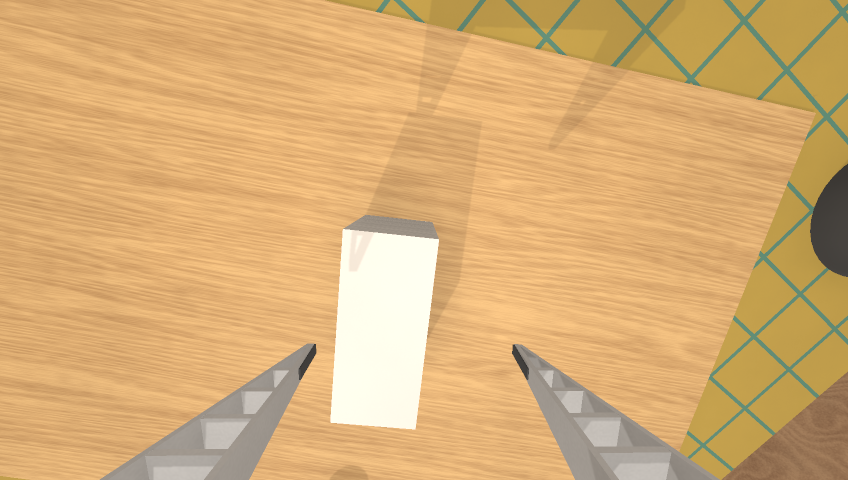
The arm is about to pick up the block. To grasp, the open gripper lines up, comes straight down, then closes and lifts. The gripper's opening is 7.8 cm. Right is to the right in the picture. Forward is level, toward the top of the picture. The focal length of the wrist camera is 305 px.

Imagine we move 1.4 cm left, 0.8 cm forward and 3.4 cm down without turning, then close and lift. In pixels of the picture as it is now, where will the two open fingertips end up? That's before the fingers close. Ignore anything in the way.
(308, 298) and (464, 299)

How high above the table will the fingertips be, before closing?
5.4 cm

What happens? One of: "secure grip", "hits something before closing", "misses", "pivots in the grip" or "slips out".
secure grip

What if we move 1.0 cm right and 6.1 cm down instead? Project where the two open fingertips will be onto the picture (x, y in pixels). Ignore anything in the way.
(366, 293) and (497, 294)

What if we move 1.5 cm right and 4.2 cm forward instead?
(350, 244) and (558, 246)
